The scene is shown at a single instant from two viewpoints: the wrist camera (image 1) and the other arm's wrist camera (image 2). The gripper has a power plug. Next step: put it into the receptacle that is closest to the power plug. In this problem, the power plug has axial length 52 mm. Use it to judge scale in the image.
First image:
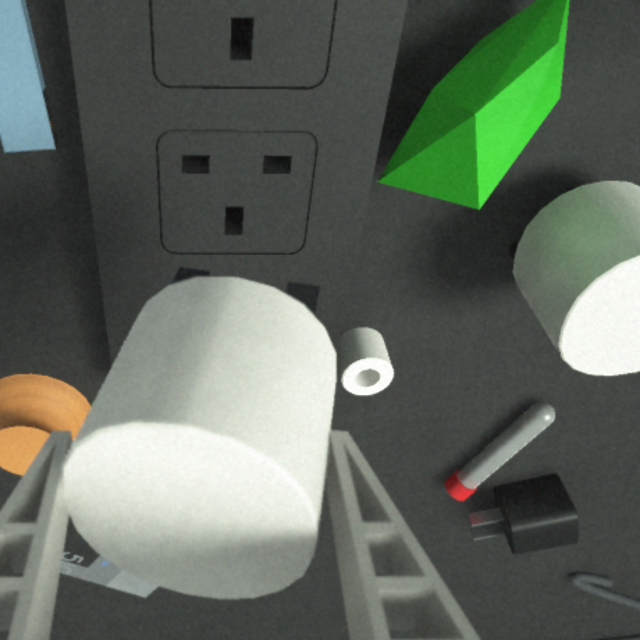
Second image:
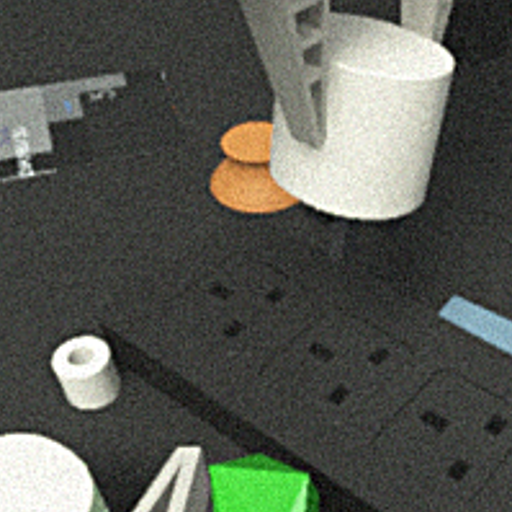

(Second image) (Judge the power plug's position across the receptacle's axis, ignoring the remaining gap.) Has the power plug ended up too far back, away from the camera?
No
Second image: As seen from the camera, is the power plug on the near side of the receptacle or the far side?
near
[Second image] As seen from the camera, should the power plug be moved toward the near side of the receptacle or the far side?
far
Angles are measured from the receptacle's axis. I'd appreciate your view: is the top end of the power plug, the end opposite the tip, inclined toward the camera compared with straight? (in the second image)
No
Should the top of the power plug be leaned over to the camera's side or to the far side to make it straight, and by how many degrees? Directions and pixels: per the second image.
To the camera's side, 10 degrees.
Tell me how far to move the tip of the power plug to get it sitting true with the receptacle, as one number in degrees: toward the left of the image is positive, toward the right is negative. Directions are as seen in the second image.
-9°
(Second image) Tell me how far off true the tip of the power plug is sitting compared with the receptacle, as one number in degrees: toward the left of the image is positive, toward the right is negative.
9°
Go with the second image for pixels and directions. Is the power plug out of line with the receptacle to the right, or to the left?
right
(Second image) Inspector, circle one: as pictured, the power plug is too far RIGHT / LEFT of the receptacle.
Right
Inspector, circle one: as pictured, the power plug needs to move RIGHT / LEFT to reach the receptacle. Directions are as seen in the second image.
Left
